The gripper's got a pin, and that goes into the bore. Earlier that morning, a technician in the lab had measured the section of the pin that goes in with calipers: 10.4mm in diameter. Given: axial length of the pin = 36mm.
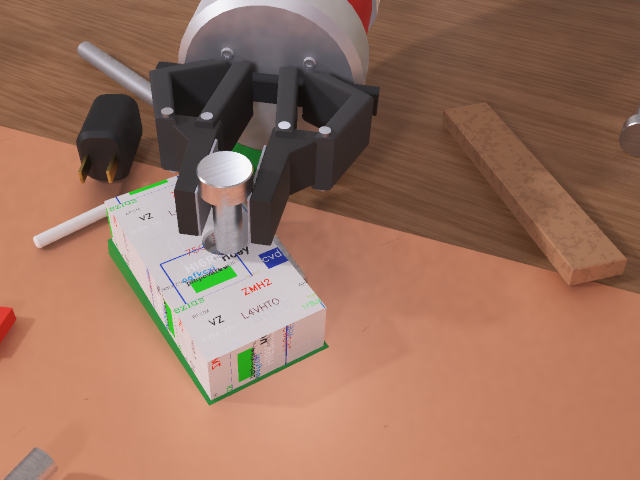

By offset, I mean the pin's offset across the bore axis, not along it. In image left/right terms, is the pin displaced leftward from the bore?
No

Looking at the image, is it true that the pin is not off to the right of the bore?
No

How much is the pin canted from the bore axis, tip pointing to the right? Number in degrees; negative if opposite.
0

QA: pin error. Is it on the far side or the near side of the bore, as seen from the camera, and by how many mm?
Near side, 5.0 mm
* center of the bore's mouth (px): [221, 241]
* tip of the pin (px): [229, 244]
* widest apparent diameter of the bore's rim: 34 px
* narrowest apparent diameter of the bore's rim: 24 px
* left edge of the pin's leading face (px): [215, 245]
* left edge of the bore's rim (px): [204, 242]
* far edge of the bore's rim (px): [220, 229]
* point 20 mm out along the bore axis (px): [218, 201]
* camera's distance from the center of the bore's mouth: 29.4 cm
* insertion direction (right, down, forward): [-0.04, 0.70, 0.71]
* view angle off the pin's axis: 44°
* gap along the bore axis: 3.2 mm
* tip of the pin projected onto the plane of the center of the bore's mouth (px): [229, 250]
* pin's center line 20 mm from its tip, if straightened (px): [227, 204]
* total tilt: 0°
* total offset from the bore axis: 5.8 mm
